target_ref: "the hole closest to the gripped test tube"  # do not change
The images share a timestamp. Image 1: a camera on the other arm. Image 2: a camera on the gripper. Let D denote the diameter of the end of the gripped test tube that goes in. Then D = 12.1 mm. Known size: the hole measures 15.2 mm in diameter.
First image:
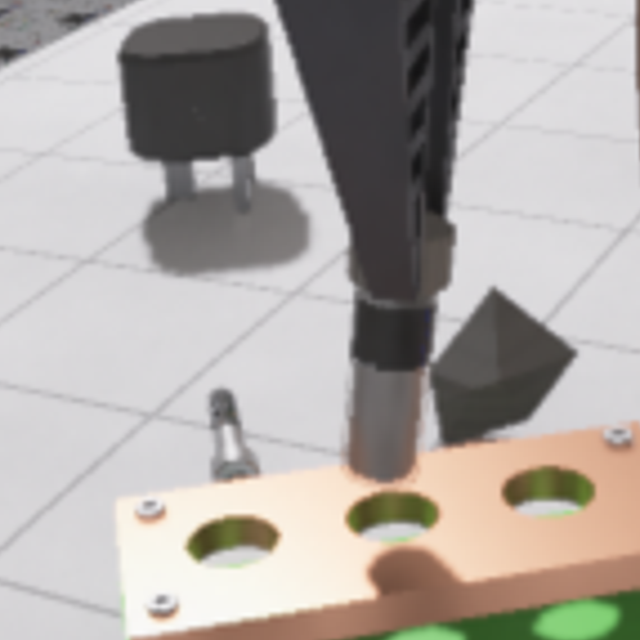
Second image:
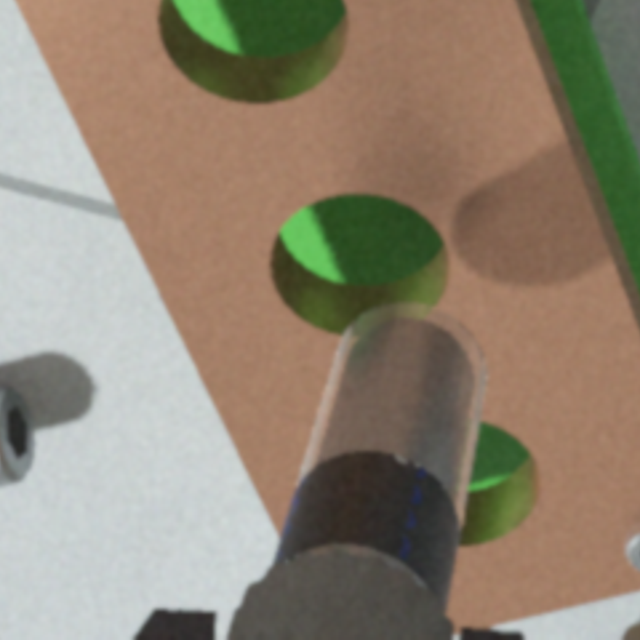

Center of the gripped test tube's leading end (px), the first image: (379, 473)
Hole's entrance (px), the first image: (392, 515)
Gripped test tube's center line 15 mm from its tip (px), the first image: (388, 382)
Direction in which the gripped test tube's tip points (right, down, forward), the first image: [-0.13, 0.88, 0.46]
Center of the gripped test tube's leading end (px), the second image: (412, 362)
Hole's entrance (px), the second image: (360, 266)
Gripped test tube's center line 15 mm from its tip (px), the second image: (383, 486)
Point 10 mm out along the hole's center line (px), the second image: (353, 350)
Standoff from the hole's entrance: 10.7 mm
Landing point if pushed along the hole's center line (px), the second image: (417, 272)
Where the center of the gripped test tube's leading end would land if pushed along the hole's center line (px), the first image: (384, 532)
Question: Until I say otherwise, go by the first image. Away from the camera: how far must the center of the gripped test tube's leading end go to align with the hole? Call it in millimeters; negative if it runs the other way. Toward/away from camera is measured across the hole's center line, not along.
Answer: 4.6
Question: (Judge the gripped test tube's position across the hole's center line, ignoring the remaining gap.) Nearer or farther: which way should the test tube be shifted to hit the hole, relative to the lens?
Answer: Farther
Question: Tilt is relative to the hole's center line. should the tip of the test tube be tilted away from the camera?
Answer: yes
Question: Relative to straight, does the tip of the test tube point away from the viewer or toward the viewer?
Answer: toward
